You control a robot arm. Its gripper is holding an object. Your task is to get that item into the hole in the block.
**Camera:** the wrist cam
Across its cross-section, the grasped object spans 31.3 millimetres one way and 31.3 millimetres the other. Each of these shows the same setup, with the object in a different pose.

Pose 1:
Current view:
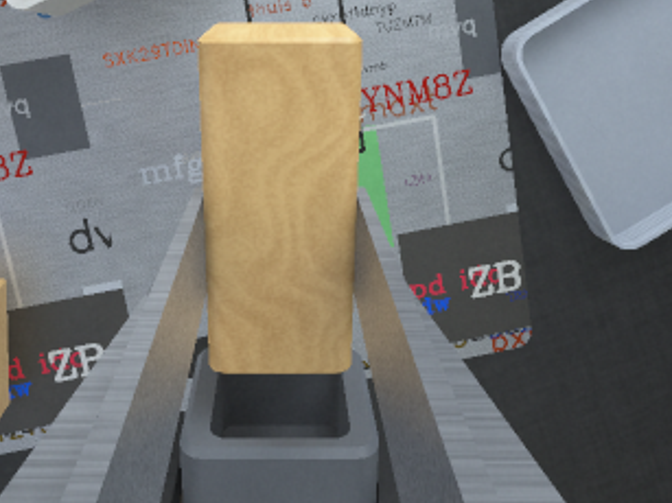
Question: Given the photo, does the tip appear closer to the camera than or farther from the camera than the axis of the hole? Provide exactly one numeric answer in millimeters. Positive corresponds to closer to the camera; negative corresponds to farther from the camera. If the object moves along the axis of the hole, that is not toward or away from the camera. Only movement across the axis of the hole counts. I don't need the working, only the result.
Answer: 0
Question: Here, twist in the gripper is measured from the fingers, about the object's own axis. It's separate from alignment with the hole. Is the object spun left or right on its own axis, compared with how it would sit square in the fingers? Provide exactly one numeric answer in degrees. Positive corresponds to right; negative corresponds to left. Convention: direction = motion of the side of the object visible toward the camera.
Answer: 0
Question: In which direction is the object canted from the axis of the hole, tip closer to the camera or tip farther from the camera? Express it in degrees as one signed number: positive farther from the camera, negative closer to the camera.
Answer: 0

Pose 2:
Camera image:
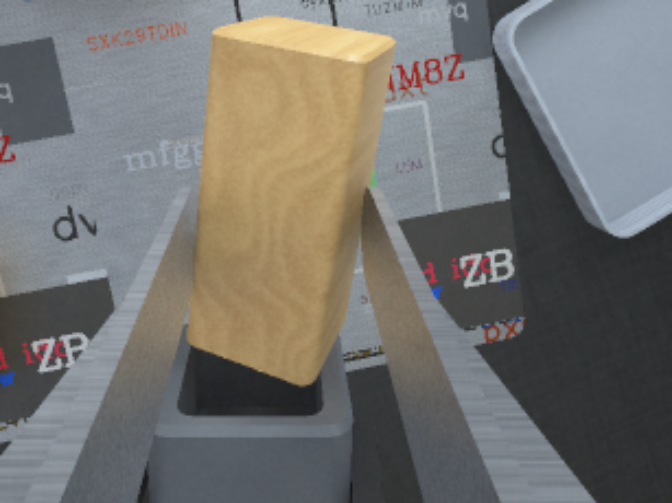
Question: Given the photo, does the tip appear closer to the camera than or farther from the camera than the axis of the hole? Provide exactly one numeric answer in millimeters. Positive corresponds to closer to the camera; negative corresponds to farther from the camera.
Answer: -5
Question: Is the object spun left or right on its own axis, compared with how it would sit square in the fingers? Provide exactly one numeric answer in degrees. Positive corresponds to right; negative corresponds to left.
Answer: -21
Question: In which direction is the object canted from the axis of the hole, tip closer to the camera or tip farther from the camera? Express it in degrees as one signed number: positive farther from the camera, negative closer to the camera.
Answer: 4

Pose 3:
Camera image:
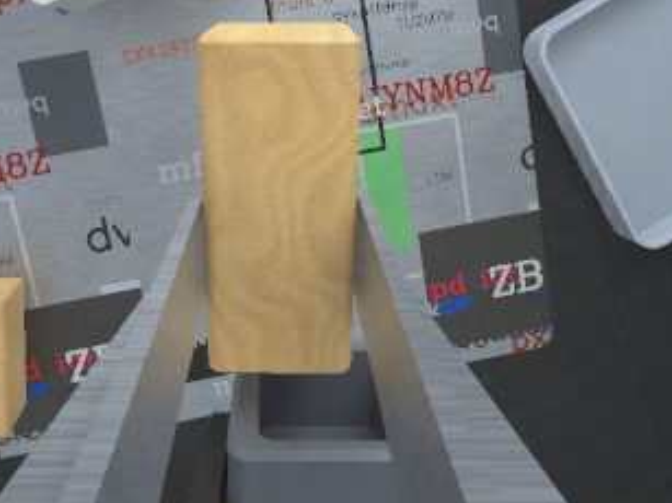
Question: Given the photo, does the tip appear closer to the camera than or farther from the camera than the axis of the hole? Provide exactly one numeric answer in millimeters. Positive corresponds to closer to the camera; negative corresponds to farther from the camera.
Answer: -3
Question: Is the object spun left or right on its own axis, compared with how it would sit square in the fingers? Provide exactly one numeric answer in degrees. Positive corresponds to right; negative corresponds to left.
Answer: -1
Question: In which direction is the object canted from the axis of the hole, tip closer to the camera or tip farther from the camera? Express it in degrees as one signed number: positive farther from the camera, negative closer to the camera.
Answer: 0

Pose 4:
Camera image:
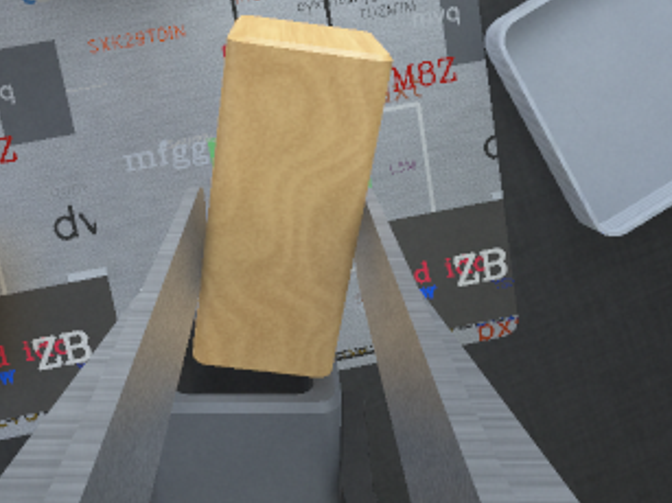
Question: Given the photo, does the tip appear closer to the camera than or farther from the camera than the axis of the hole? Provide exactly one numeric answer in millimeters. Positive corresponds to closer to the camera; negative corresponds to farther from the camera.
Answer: 1
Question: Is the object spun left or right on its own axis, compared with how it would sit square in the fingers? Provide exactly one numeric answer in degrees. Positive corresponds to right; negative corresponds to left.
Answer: 0
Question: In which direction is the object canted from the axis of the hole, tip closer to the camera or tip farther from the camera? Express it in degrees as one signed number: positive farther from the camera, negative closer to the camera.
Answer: 4

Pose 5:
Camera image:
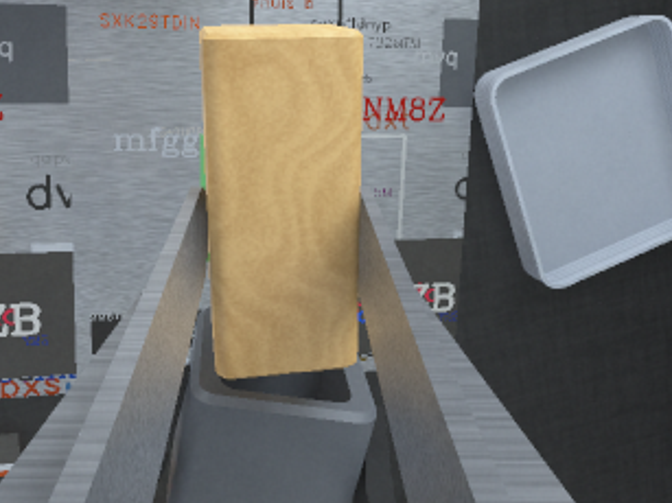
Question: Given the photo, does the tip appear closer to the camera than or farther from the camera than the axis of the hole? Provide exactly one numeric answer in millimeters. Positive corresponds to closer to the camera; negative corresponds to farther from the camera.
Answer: 9
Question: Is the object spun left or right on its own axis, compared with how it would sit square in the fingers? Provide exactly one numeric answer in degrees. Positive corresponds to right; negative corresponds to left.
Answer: 8

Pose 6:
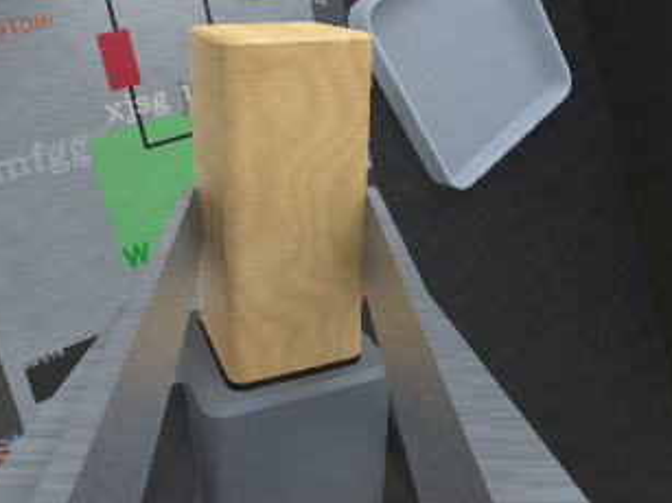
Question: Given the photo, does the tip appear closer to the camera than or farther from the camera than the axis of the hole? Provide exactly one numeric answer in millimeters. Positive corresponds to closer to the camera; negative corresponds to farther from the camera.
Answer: 0
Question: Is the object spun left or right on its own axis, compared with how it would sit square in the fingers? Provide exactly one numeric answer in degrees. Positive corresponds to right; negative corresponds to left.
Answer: 21
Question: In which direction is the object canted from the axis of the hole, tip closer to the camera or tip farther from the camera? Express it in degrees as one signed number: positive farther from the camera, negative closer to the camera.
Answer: 0

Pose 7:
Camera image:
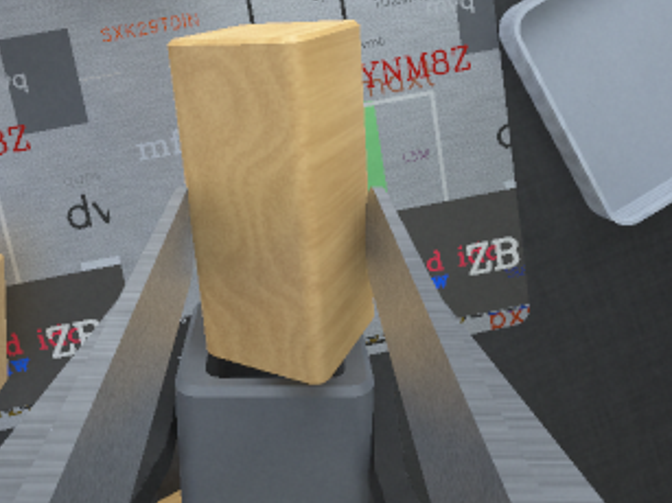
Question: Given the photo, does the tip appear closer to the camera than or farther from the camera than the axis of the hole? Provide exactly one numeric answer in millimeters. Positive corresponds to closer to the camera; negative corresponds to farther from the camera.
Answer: 4
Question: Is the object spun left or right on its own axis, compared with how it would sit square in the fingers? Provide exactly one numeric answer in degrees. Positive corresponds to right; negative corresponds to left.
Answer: -30
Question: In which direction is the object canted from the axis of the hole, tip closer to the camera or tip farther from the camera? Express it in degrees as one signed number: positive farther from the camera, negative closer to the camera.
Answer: -1

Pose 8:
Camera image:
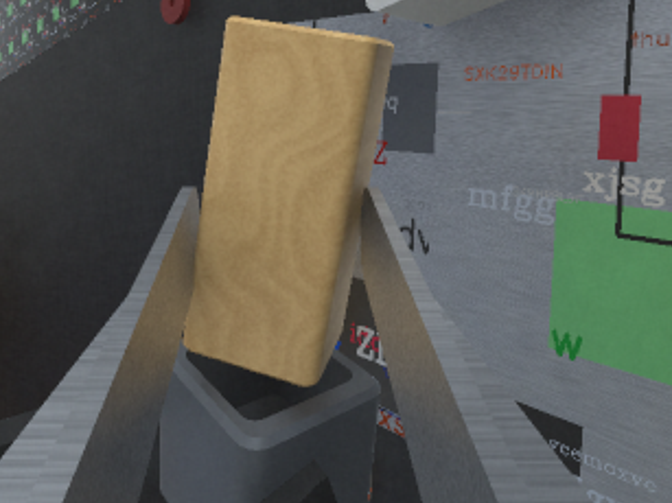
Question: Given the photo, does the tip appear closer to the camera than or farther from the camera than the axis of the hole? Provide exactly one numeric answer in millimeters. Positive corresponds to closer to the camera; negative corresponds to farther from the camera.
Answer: 6
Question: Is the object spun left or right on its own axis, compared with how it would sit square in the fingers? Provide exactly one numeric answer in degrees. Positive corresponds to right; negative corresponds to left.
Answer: -17
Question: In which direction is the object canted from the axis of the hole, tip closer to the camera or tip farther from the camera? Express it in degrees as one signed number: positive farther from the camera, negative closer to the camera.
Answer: -4
